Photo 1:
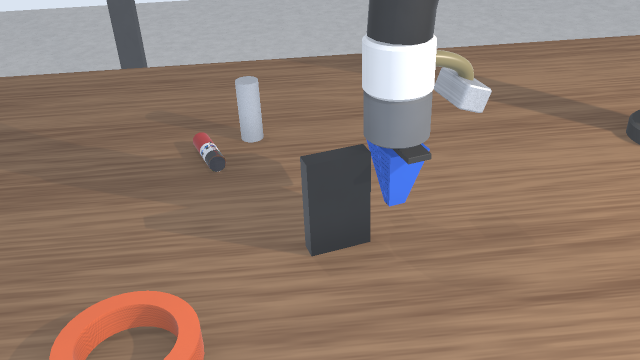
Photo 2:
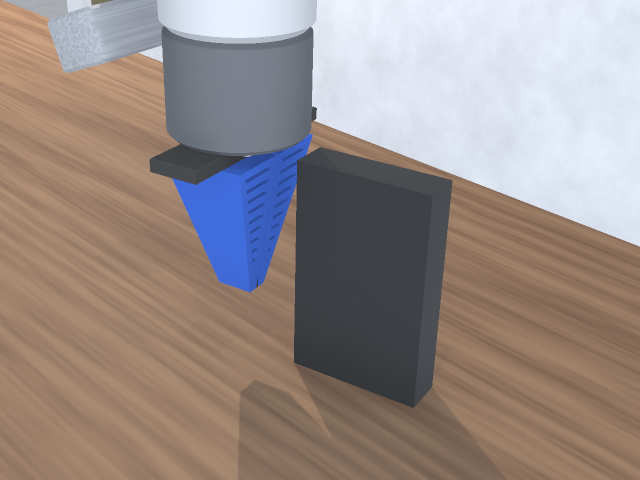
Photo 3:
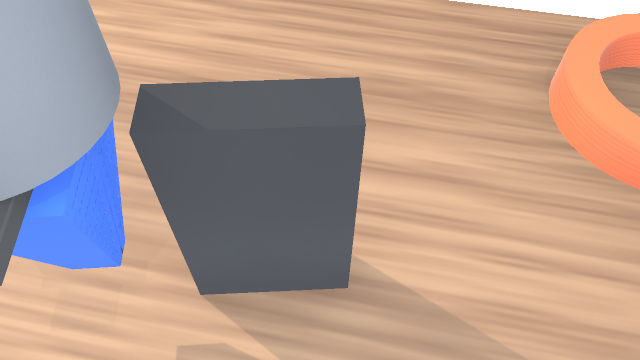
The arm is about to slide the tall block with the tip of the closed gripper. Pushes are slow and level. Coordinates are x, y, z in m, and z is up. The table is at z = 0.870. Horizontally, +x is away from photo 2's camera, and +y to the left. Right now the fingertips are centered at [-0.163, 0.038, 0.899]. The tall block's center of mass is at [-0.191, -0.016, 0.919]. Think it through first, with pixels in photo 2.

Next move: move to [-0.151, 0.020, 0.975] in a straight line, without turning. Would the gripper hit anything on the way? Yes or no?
Path of the gripper's tip: [241, 282] to [284, 114]
Height above the table: 0.029 m to 0.105 m
Nothing is in the way.
Answer: No
